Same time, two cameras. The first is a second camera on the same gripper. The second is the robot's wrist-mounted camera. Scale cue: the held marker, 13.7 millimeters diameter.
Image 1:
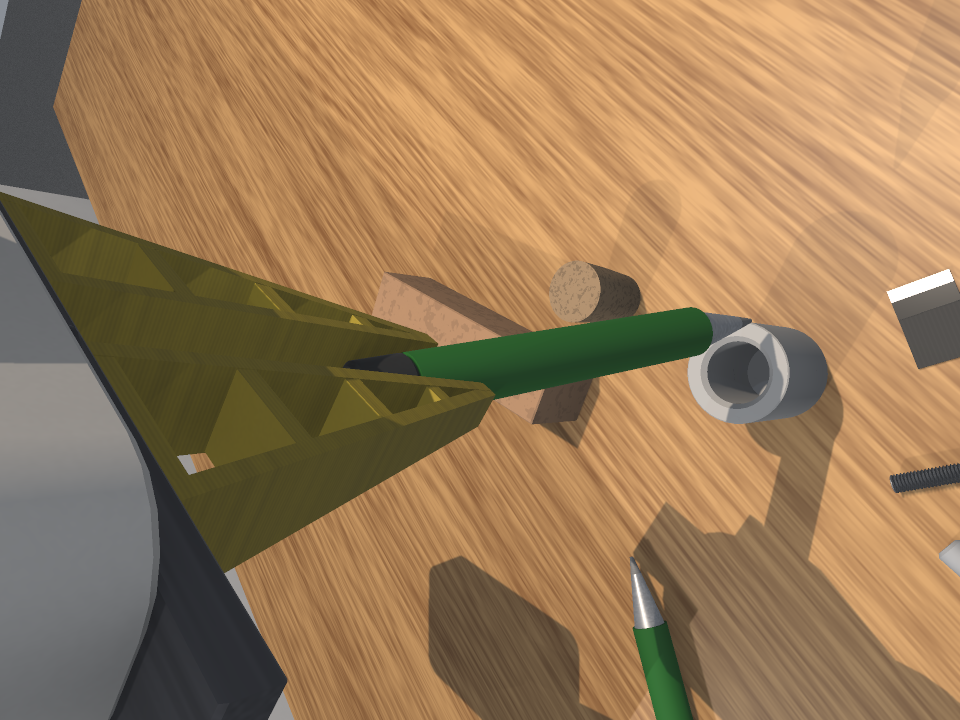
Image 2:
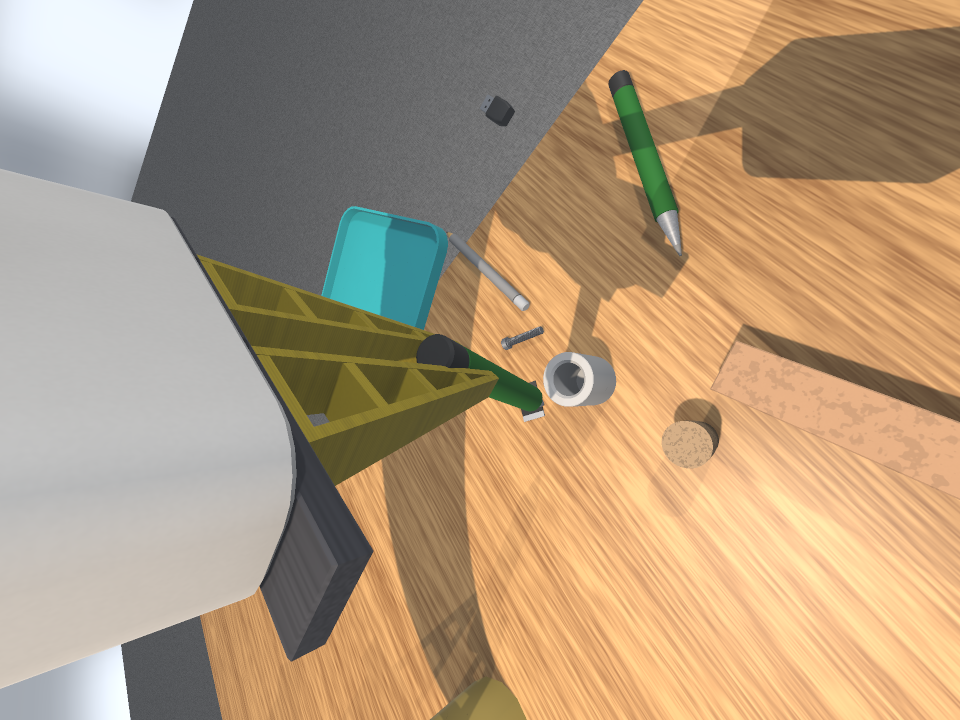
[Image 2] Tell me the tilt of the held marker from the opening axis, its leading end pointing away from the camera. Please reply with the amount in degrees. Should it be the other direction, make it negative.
14
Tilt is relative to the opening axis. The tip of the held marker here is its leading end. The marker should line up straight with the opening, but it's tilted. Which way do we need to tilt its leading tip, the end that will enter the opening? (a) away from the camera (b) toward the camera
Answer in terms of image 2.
b
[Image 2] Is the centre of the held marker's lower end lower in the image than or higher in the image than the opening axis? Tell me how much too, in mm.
15.0 mm lower
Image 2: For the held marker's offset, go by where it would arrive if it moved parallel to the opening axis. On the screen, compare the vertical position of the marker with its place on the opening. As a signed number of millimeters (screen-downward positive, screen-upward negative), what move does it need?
-15.0 mm
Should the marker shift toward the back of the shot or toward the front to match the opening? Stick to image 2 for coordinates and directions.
Toward the front
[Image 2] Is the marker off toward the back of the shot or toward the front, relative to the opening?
Toward the back
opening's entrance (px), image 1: (735, 372)
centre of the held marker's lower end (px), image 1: (749, 320)
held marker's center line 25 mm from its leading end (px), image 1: (695, 330)
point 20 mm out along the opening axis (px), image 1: (708, 372)
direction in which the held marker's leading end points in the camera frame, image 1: [0.83, -0.15, 0.54]
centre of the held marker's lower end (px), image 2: (543, 404)
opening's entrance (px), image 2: (567, 379)
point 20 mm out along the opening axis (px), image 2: (551, 378)
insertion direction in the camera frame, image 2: [0.61, 0.06, 0.79]
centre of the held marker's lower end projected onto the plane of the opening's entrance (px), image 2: (552, 404)
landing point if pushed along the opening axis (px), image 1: (764, 322)
